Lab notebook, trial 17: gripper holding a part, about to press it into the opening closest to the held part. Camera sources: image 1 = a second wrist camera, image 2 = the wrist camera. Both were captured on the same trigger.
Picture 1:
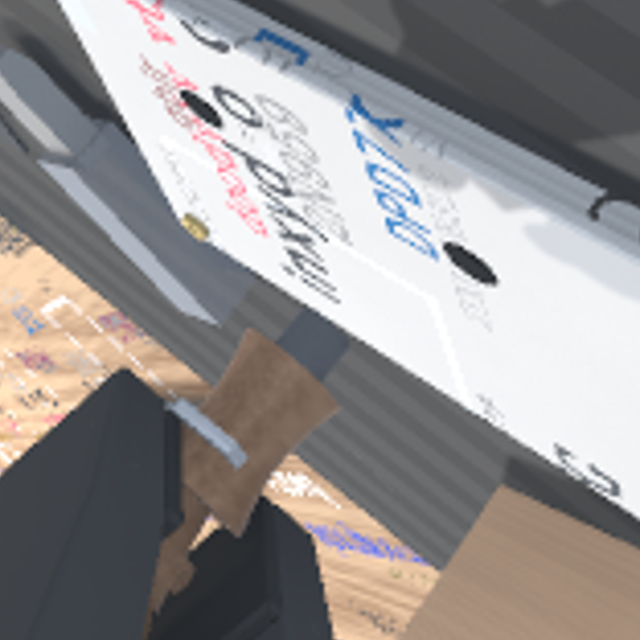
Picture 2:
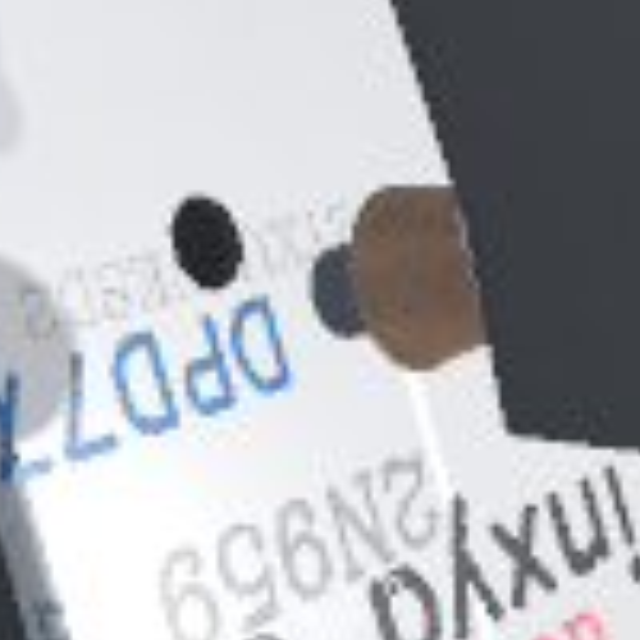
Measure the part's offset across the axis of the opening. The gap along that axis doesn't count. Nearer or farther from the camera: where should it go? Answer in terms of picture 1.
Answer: farther
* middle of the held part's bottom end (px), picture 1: (327, 325)
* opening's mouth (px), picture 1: (470, 264)
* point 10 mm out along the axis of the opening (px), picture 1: (416, 339)
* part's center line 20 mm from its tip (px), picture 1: (199, 486)
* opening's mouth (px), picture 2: (207, 242)
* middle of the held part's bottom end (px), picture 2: (339, 293)
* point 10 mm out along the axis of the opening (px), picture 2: (313, 209)
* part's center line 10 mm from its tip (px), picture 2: (466, 266)
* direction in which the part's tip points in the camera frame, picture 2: [-0.85, 0.19, 0.49]
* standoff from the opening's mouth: 15.4 mm
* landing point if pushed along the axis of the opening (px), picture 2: (168, 342)
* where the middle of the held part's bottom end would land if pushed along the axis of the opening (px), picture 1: (414, 208)
